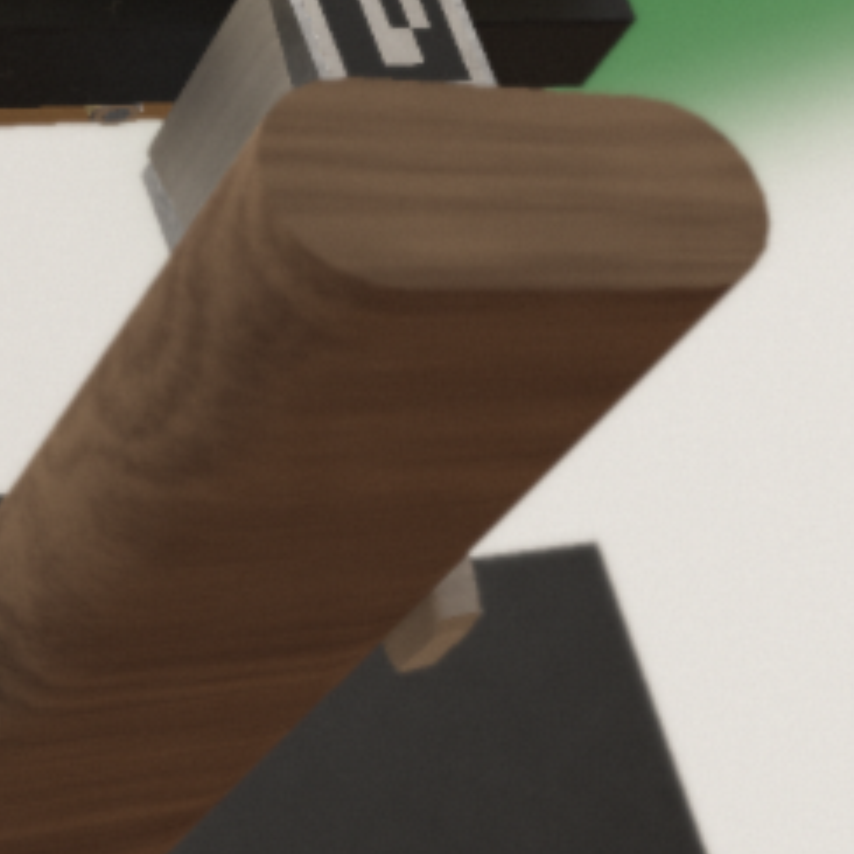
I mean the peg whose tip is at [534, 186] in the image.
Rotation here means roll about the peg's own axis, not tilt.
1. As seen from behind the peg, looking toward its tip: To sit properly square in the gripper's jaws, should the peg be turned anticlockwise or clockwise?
clockwise
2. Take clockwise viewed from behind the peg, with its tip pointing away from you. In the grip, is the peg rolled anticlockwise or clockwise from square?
anticlockwise
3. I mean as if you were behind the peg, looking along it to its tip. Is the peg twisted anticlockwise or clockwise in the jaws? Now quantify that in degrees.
anticlockwise, 5°
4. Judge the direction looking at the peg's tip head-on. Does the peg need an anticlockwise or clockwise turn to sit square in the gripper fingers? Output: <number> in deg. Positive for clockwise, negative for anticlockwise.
-5
